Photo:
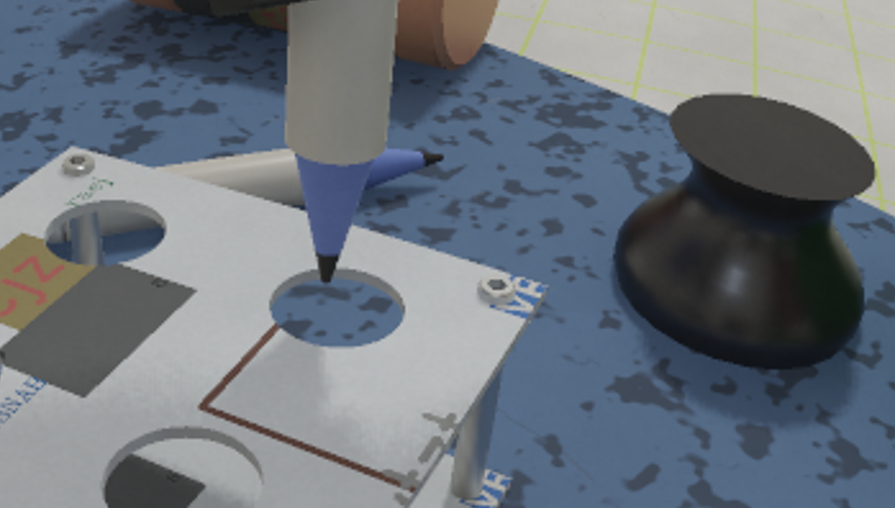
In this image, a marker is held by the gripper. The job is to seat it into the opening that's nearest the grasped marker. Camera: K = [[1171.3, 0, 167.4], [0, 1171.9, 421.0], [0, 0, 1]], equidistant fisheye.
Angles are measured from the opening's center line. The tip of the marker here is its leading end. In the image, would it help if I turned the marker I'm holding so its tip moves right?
Yes
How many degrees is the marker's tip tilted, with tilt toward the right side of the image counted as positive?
-1.9°
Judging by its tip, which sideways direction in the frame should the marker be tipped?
Right
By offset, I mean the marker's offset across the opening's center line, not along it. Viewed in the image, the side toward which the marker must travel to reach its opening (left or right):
Right
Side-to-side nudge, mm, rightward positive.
1.6 mm
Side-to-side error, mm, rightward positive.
-1.6 mm
